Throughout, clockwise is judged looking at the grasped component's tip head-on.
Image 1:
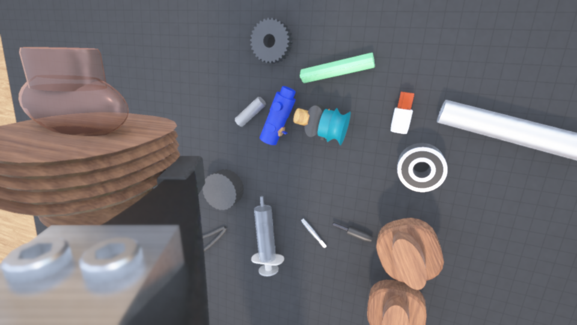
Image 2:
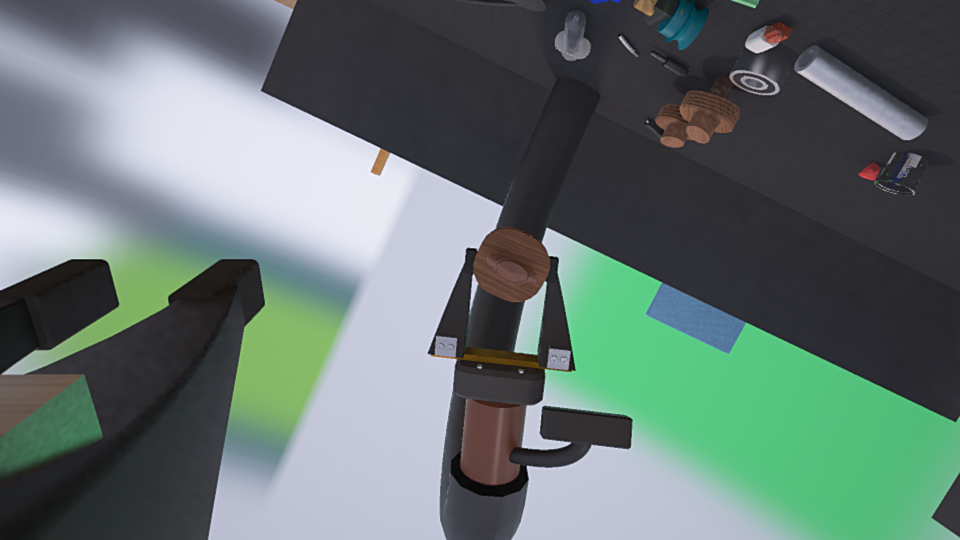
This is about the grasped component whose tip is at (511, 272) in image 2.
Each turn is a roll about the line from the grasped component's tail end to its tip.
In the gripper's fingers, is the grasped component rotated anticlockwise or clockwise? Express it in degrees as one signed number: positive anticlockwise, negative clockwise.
-19
